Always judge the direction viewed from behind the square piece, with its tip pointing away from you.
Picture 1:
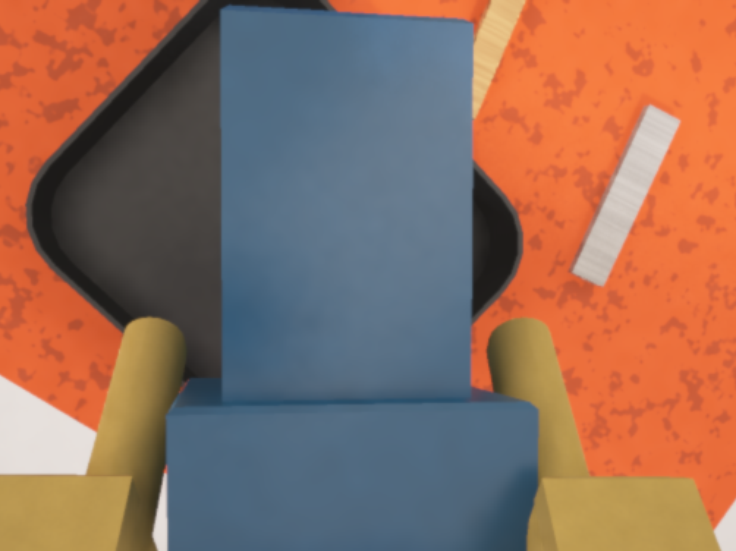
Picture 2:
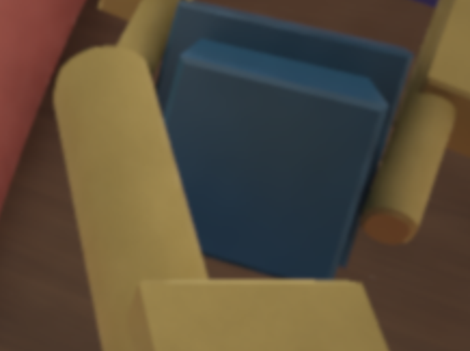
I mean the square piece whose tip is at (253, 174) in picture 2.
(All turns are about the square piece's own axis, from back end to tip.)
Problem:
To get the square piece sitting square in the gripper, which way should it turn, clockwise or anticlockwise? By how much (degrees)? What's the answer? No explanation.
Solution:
9° anticlockwise
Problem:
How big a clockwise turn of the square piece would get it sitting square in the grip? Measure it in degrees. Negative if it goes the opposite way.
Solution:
-9
